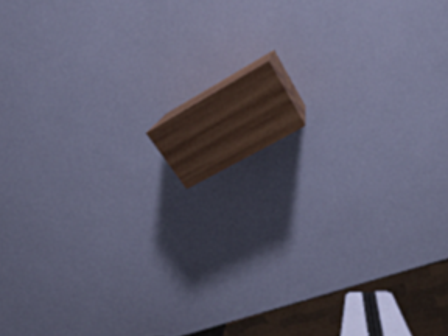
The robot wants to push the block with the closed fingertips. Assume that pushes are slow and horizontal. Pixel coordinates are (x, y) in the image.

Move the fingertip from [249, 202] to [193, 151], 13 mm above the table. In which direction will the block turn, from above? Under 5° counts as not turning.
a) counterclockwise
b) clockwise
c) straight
b
